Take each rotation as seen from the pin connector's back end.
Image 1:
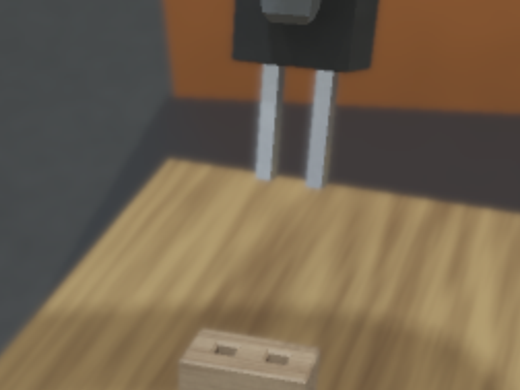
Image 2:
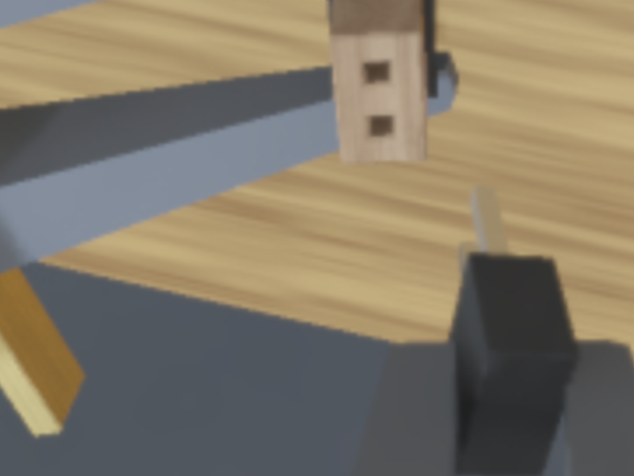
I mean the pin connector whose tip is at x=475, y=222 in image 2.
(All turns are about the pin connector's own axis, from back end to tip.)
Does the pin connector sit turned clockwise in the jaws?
Yes
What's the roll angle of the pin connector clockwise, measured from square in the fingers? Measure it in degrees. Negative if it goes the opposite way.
+12
